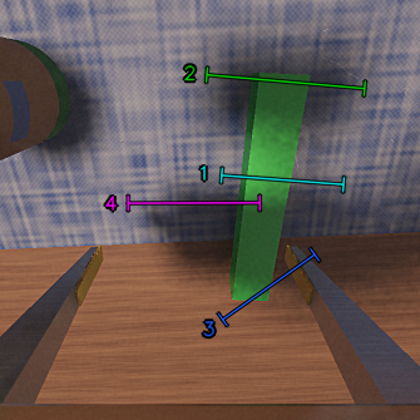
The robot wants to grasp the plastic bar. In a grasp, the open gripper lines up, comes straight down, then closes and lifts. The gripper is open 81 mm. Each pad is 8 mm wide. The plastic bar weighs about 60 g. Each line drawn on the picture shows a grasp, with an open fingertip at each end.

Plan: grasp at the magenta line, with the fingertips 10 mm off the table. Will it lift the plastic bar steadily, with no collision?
No
